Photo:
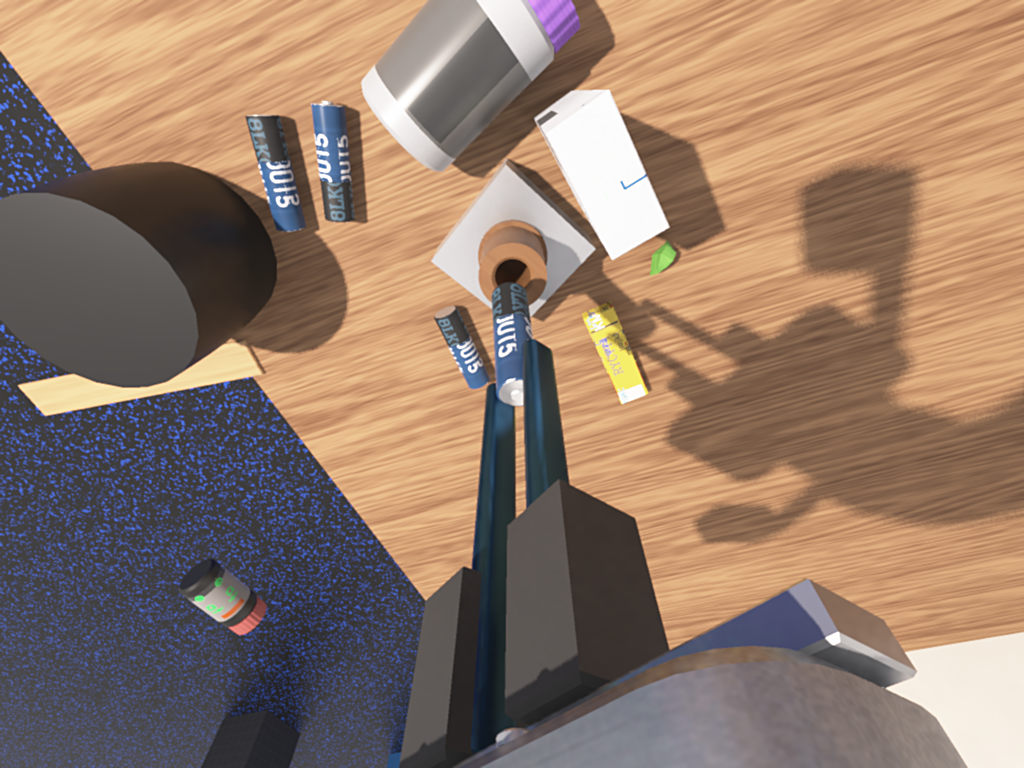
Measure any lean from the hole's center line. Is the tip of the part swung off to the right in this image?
No.
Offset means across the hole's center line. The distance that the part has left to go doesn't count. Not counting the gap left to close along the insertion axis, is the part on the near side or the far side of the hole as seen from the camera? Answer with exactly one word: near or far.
far
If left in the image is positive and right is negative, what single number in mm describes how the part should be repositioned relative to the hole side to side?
-1.3 mm
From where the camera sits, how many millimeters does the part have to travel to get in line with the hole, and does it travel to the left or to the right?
1.3 mm, to the right
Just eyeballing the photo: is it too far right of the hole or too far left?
It's too far left.
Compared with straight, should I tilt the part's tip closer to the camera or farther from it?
Farther from the camera.
